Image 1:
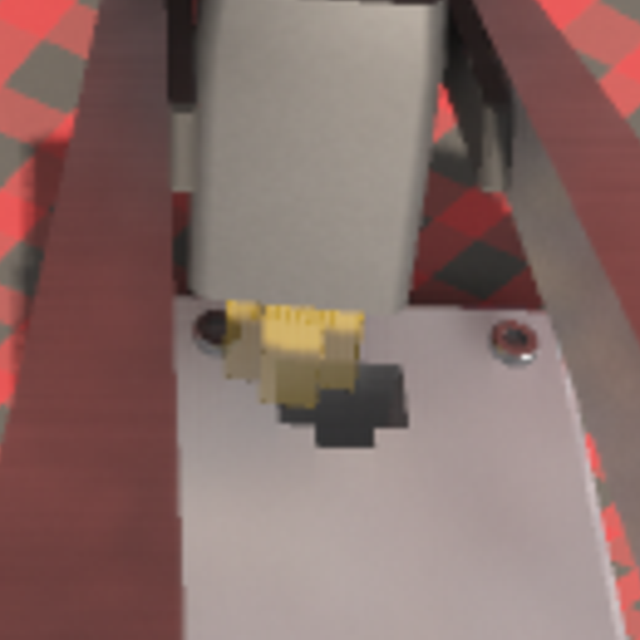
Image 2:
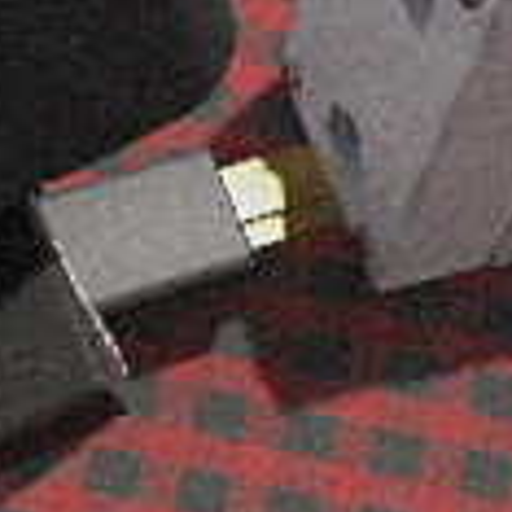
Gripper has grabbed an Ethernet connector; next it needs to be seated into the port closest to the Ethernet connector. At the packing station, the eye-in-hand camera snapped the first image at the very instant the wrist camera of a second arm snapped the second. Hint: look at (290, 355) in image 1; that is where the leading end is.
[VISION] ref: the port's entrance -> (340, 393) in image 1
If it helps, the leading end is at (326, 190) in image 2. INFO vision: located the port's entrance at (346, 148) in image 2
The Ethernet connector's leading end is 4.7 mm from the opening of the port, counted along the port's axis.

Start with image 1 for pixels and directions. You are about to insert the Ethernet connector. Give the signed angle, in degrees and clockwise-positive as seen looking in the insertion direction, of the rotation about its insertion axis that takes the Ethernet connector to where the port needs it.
-7°
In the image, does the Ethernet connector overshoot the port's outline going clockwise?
Yes.
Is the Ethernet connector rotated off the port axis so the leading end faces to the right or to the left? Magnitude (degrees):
right, 3°
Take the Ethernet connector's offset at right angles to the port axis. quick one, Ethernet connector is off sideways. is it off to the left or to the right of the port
to the left
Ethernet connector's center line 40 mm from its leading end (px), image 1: (318, 36)
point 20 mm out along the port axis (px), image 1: (372, 255)
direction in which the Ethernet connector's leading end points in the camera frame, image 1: [0.00, 0.75, 0.66]
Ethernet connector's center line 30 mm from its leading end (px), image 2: (119, 253)
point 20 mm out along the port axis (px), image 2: (207, 182)
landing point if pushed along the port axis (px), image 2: (358, 182)
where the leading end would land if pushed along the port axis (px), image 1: (284, 385)
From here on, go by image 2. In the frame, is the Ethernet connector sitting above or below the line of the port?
Below
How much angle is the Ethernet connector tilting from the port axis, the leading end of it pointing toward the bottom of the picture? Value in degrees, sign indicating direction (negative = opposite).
-3
